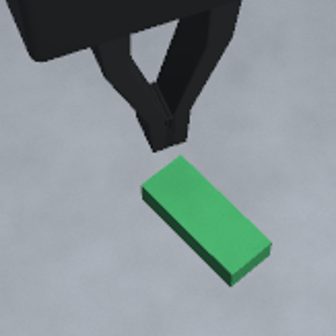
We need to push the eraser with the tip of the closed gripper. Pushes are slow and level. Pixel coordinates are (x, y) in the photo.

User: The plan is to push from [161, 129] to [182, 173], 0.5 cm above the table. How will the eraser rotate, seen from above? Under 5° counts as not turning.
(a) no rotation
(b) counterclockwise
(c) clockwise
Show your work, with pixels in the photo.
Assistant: In the photo, it goes mostly down.
The center of mass is at [205, 220].
The push's line passes through the center of mass.
Pushing down, through the center of mass, slides it with almost no turn.
Answer: a
